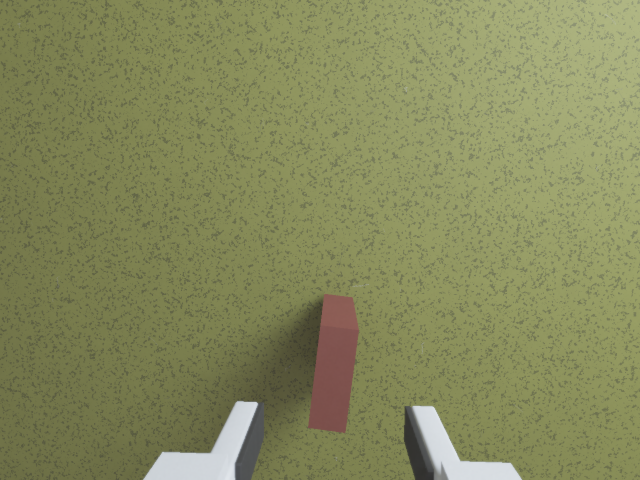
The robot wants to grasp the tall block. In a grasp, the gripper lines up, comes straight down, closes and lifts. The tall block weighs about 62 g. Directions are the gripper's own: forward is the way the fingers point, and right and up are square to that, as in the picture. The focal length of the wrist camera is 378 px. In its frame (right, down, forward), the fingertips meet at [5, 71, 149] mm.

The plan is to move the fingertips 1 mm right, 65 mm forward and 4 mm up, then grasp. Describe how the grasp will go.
It's held firmly, and lifts cleanly.
